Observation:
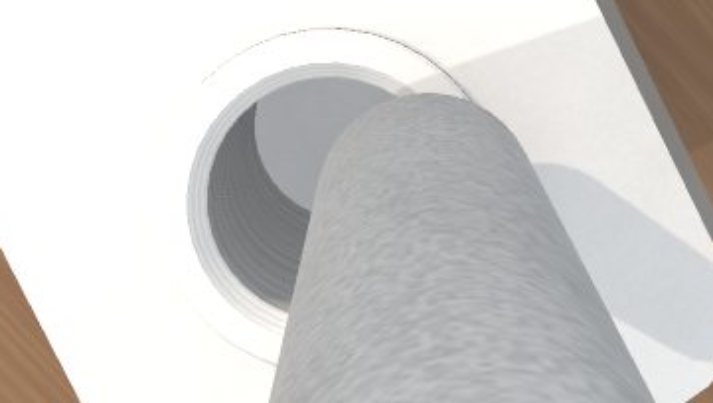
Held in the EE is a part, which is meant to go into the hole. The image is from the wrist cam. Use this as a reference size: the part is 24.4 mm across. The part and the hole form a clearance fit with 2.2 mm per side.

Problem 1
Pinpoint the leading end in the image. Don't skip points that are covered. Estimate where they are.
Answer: x=427, y=202
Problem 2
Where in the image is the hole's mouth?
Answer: x=329, y=203
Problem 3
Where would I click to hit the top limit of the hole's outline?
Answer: x=328, y=79
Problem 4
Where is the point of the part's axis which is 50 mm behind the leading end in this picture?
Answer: x=449, y=376
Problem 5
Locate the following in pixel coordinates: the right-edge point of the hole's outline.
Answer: x=453, y=202
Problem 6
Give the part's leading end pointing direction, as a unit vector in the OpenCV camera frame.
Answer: [-0.06, -0.04, 1.00]
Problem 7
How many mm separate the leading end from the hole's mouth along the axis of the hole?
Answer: Can't tell exactly when looking along the axis: probably 0 to 15 mm. A side view would settle it.
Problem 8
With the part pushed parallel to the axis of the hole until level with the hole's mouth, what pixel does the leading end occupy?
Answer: x=426, y=187
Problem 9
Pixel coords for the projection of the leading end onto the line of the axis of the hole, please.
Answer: x=325, y=218
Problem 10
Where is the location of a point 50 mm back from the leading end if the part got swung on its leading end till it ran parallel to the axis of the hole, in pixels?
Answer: x=433, y=380
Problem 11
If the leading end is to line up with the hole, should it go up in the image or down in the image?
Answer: Down
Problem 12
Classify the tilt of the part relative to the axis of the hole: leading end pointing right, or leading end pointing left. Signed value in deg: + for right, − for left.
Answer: -1
